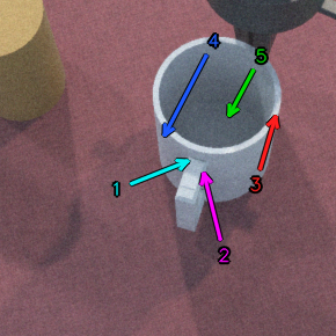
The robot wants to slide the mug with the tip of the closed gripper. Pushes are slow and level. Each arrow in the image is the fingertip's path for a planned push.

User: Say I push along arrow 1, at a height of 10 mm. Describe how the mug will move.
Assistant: It slides along with almost no turn.
